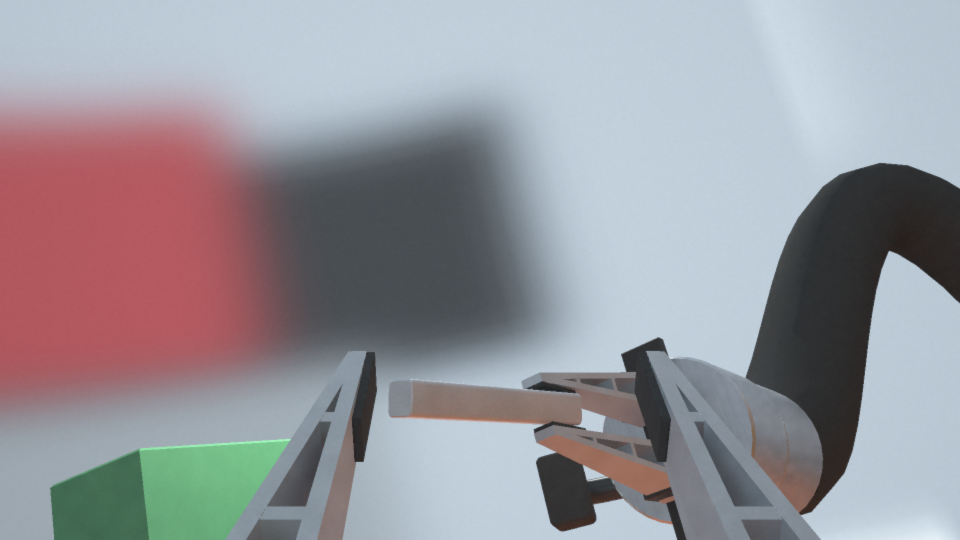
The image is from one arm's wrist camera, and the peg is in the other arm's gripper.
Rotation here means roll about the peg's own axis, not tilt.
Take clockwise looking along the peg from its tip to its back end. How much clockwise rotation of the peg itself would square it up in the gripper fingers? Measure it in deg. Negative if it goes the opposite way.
-19.4

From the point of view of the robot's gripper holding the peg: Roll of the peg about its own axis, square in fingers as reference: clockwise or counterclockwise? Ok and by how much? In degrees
Counterclockwise, 19.4°

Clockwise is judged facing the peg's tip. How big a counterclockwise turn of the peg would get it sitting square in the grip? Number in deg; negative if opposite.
19.4

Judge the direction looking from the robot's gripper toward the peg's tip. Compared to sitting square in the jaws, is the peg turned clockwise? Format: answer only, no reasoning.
No
